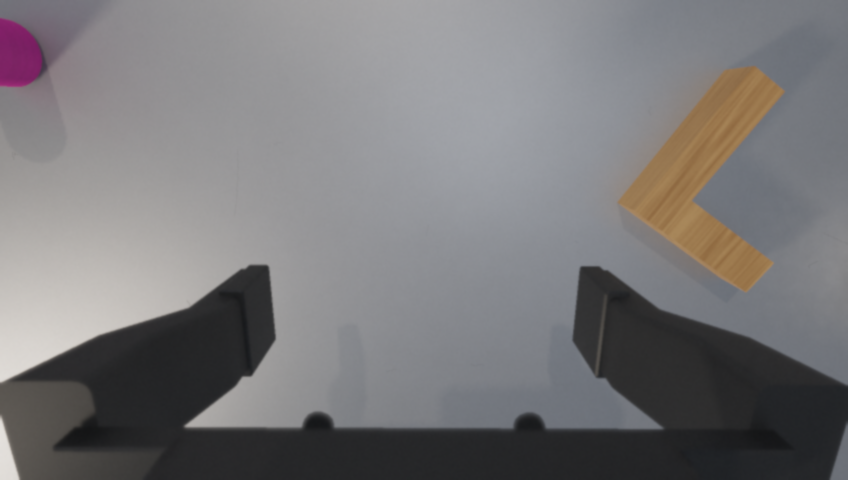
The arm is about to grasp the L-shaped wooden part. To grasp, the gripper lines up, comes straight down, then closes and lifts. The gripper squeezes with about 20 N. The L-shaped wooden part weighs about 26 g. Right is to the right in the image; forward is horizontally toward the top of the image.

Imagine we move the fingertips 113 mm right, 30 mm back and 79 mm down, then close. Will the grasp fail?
Yes.

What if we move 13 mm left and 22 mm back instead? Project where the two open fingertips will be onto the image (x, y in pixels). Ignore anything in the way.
(240, 363) and (530, 364)

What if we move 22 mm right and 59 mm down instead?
(365, 248) and (582, 249)

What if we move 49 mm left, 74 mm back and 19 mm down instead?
(182, 454) and (420, 455)
